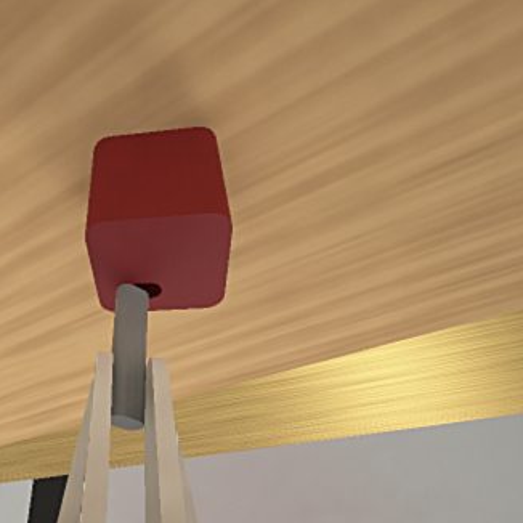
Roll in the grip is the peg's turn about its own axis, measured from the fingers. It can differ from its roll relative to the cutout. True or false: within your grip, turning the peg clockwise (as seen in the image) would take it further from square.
True

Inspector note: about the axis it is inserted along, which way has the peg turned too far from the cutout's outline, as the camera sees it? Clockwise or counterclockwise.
clockwise

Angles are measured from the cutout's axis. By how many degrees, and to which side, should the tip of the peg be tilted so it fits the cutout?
2.2° to the left

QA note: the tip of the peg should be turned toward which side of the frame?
Left

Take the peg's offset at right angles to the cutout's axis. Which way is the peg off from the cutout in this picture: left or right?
left
